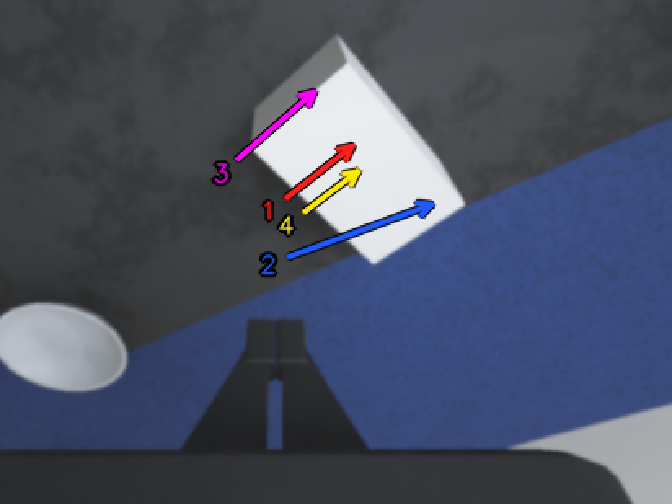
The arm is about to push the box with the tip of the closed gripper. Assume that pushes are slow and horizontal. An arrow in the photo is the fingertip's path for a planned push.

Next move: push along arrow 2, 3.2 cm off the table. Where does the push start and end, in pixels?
From (288, 256) to (431, 204)

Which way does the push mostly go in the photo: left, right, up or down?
right

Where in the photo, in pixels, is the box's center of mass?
(356, 154)

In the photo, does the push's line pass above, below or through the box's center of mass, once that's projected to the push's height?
Below it

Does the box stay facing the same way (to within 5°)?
No
